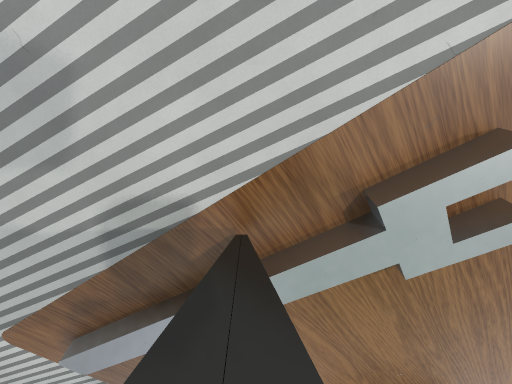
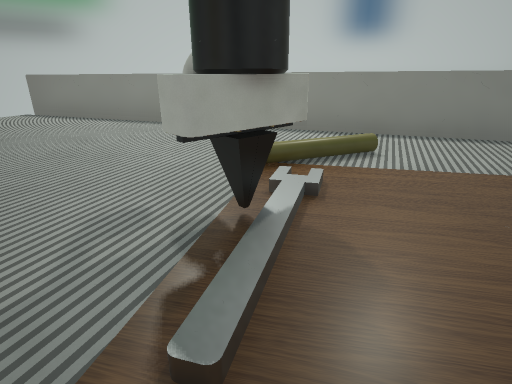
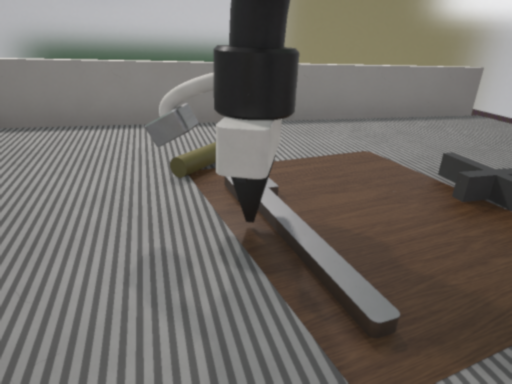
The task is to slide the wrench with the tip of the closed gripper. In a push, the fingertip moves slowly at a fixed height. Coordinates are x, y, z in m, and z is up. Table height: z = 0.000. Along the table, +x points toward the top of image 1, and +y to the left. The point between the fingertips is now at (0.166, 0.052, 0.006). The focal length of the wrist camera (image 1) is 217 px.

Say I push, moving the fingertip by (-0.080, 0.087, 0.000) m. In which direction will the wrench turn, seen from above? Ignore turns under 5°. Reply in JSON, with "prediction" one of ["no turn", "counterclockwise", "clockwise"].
{"prediction": "no turn"}

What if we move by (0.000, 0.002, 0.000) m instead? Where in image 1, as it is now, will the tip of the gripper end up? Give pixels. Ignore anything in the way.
(238, 239)

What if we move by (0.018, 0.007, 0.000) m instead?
(224, 208)

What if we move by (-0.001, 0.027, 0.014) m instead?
(175, 265)
